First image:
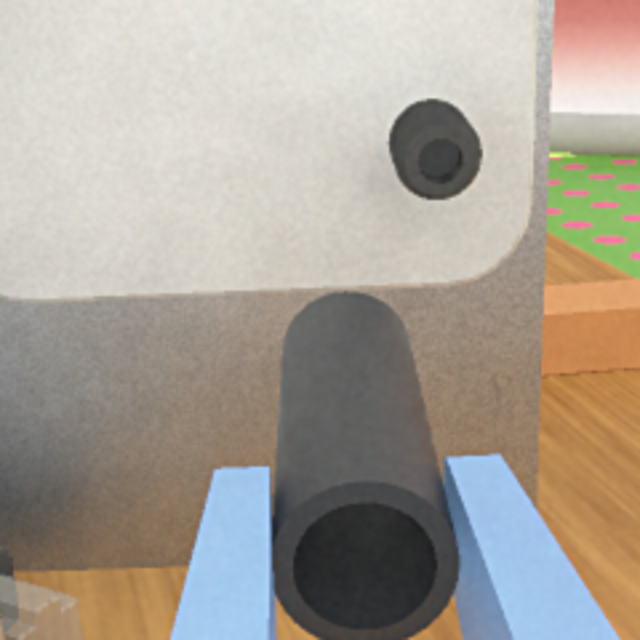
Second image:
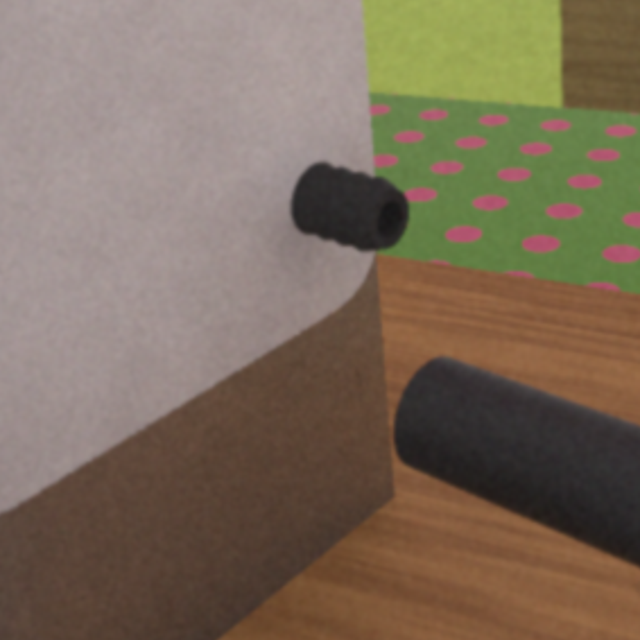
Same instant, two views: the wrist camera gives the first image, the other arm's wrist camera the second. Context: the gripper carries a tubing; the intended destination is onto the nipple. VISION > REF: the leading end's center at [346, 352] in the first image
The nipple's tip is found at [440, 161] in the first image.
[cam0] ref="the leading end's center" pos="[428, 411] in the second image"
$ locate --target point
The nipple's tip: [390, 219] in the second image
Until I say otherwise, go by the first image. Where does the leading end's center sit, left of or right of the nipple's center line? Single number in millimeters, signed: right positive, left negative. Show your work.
Leading end at [346, 352], nipple at [440, 161]
Gap along the axis ≈ 15.3 mm
Pushed straight on, it lands at [343, 314]
Its miss has a component of 92.6 px left
Scale that way ≈ 7.99 px/mm
Offset = 92.6 / 7.99 = 11.6 mm
Answer: -11.6
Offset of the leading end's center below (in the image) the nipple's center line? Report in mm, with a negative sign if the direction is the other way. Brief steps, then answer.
Leading end at [346, 352], nipple at [440, 161]
Gap along the axis ≈ 15.3 mm
Pushed straight on, it lands at [343, 314]
Its miss has a component of 153.0 px down in the image
Scale that way ≈ 7.86 px/mm
Offset = 153.0 / 7.86 = 19.5 mm
Answer: +19.5
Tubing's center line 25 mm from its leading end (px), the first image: [353, 434]
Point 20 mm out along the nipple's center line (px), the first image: [458, 195]
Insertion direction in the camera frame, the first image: [0.01, -0.40, 0.92]
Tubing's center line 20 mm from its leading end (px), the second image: [558, 463]
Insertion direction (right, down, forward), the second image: [-0.78, -0.18, 0.60]
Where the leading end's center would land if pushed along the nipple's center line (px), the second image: [341, 376]
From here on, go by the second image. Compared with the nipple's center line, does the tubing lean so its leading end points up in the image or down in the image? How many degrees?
0°
